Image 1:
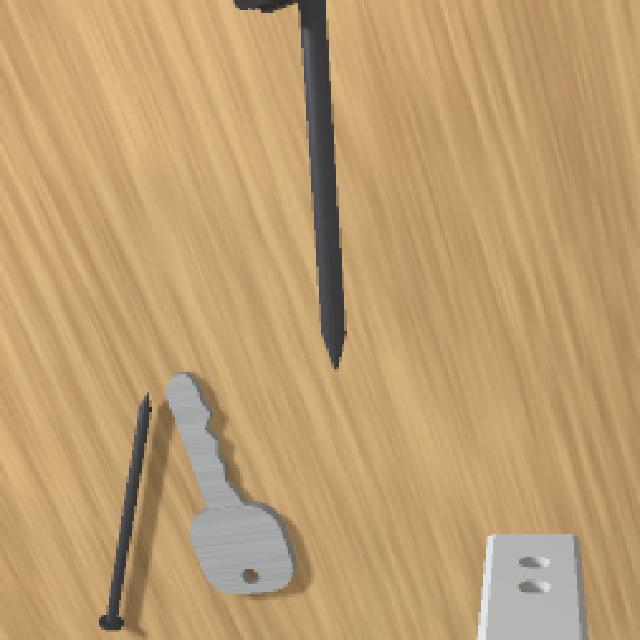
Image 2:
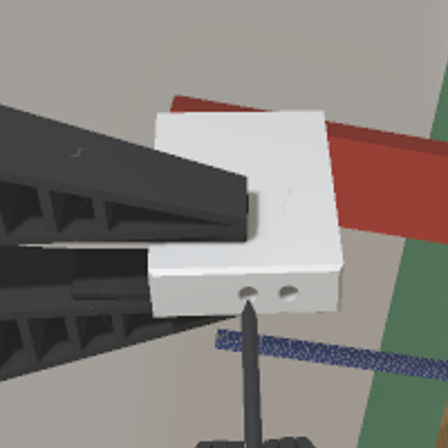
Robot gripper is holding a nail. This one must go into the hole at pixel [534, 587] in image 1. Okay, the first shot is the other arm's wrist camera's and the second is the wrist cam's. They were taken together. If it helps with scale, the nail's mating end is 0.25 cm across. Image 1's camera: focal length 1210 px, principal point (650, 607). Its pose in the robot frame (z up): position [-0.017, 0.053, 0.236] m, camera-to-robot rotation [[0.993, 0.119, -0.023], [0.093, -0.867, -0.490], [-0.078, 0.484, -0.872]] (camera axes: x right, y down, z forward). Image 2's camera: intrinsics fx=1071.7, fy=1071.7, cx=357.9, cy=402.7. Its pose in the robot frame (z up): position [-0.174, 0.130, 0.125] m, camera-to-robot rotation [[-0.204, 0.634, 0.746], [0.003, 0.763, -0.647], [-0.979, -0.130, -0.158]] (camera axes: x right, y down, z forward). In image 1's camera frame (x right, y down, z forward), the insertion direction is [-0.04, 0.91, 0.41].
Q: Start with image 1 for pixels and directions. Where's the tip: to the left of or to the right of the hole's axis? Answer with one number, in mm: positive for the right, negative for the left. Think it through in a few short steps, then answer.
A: Tip at (336, 369), hole at (534, 587)
Gap along the axis ≈ 24.6 mm
Pushed straight in, it lands at (350, 585)
Its miss has a component of 184.0 px to the left
Scale that way ≈ 8.96 px/mm
Offset = 184.0 / 8.96 = 20.5 mm
Answer: -20.5
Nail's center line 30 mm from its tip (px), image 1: (315, 52)
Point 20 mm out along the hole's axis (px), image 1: (534, 416)
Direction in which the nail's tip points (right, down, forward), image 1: [-0.04, 0.91, 0.41]
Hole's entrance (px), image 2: (248, 294)
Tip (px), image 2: (248, 300)
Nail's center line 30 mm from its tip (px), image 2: (253, 446)
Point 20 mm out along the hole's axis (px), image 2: (251, 371)
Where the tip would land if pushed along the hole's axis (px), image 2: (244, 204)

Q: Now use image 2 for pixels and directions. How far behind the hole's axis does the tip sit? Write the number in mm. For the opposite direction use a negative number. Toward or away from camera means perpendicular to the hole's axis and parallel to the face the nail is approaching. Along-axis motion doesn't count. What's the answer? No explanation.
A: -20.6

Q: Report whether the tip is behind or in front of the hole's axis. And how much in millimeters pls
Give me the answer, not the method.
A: In front, 20.6 mm
